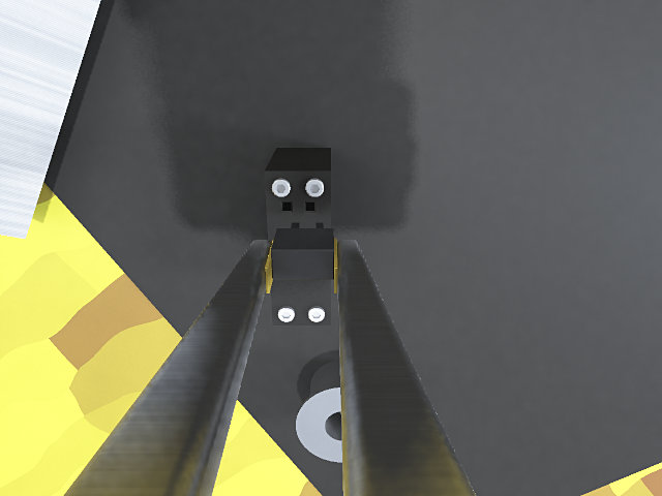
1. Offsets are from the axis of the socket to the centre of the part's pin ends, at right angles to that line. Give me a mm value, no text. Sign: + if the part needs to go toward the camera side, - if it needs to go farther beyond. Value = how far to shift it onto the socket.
3
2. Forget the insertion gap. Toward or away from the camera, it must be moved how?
Toward the camera
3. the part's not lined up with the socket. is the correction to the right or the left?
to the left
